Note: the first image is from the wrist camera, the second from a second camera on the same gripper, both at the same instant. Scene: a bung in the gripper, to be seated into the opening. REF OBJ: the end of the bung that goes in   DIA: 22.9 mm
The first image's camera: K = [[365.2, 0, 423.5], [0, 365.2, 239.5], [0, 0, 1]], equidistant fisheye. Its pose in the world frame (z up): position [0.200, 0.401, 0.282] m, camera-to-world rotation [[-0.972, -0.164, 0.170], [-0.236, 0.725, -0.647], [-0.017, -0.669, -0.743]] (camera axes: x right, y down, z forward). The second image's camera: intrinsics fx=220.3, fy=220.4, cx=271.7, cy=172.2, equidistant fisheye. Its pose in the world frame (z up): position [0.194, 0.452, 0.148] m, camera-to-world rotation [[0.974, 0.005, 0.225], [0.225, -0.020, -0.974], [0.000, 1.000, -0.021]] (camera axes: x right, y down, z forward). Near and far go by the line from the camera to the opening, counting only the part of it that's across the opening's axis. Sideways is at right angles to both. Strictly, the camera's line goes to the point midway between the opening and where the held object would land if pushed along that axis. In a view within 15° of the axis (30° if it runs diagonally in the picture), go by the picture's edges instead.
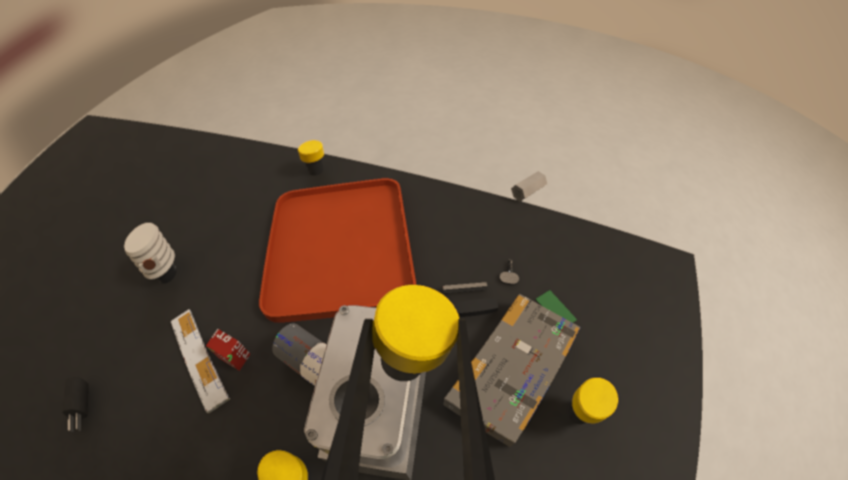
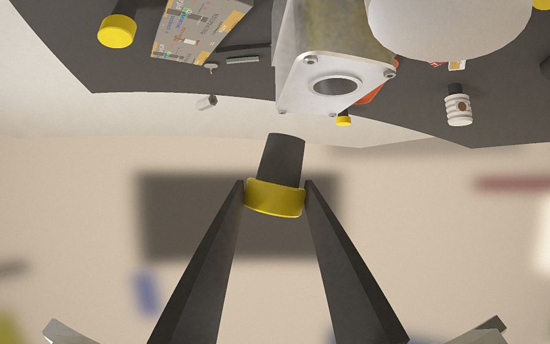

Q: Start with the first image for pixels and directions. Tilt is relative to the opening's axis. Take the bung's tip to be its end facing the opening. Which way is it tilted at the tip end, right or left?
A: left

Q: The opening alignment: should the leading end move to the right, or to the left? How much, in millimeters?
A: Left, 28 mm

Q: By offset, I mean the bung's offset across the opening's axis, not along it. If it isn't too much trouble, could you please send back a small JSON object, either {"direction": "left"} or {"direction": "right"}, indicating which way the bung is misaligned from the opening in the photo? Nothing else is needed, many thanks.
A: {"direction": "right"}

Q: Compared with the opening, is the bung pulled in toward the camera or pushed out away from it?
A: Pushed out
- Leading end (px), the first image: [402, 361]
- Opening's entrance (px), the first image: [356, 399]
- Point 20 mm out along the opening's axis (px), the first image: [348, 386]
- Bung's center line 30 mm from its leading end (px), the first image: [414, 330]
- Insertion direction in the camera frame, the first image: [0.02, 0.67, 0.74]
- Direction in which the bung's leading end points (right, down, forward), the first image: [-0.20, 0.66, 0.72]
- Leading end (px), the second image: [286, 138]
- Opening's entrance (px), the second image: [335, 87]
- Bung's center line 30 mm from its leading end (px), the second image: [275, 193]
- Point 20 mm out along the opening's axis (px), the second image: [337, 124]
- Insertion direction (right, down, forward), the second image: [0.00, -1.00, 0.02]
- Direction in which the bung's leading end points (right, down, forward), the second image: [0.21, -0.98, 0.01]
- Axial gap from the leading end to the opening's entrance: 26 mm
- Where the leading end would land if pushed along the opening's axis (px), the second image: [286, 93]
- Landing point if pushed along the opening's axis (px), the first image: [406, 380]
